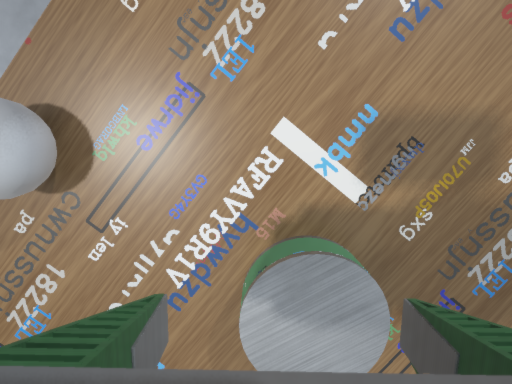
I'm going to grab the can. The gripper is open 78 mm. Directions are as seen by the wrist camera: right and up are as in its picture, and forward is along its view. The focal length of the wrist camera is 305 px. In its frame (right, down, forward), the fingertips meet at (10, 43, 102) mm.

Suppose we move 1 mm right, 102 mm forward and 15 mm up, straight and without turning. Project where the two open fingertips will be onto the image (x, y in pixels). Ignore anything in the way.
(212, 231) and (329, 233)

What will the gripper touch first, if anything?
The can

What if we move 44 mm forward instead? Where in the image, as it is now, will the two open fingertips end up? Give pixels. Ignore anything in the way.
(194, 279) and (357, 282)

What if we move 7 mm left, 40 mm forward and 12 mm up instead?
(177, 256) and (345, 259)

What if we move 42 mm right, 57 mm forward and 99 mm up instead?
(279, 83) and (429, 86)

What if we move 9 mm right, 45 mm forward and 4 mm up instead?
(212, 272) and (374, 275)
